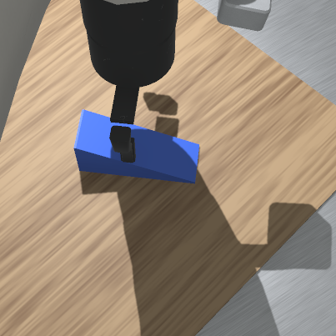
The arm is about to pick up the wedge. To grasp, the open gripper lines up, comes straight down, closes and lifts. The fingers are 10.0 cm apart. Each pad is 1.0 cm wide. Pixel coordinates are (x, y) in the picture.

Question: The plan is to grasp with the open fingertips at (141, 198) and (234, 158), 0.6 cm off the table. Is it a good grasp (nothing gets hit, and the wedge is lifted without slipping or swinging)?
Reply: No.
